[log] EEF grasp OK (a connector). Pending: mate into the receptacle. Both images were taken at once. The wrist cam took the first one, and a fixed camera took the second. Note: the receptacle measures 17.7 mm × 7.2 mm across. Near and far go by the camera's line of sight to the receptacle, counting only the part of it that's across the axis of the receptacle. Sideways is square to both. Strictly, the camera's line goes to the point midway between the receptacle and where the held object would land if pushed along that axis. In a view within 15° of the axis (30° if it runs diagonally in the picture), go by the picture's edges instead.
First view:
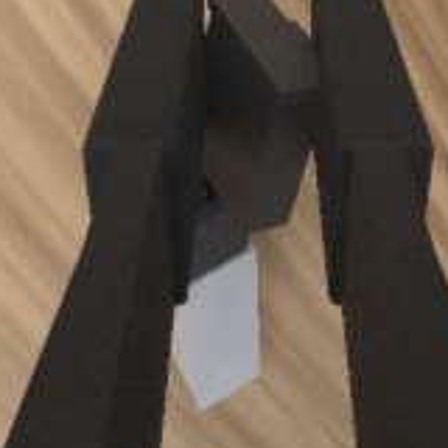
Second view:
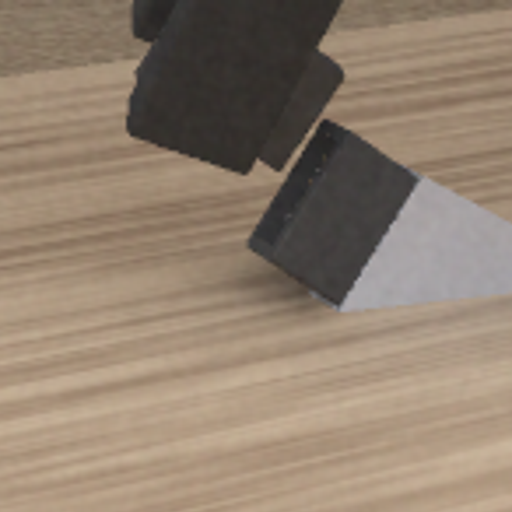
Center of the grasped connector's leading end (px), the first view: (235, 183)
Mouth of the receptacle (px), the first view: (172, 159)
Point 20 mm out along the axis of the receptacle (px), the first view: (168, 50)
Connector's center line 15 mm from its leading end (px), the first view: (256, 95)
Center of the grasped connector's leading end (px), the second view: (310, 119)
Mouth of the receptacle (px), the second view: (296, 188)
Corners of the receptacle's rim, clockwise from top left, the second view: (320, 131), (338, 140), (272, 245), (255, 235)
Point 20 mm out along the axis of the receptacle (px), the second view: (185, 112)
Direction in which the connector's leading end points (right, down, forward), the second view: [0.77, 0.45, 0.45]
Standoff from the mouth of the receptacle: 2.2 mm
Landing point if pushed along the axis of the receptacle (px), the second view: (322, 128)
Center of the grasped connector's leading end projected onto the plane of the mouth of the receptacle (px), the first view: (234, 193)

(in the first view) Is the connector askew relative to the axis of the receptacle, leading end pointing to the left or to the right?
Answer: Left

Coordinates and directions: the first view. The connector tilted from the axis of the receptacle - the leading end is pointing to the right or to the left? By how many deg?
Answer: Left, 7.7 degrees

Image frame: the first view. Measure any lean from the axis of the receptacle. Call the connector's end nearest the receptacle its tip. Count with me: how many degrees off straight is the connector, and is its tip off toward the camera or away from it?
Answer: 5.3 degrees, toward the camera.

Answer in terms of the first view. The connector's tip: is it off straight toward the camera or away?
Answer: Toward, by 5.3°.

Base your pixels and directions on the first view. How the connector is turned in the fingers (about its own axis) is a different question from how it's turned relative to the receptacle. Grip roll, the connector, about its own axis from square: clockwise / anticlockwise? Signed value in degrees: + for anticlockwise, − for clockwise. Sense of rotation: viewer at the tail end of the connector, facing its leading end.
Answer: +26.2

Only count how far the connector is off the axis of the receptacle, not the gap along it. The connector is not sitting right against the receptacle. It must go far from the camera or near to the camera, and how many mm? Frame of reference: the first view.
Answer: Far from the camera, by 5.8 mm.

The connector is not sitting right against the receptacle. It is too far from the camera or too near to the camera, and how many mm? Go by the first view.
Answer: Too near to the camera, by 5.8 mm.

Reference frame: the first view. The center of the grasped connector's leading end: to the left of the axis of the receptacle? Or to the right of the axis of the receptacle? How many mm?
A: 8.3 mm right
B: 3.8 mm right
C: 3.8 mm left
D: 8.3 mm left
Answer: A

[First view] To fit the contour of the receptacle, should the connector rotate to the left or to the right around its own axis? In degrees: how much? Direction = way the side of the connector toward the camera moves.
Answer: Right, 11.4 degrees

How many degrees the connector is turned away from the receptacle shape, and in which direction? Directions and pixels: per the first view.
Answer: 11.4° clockwise
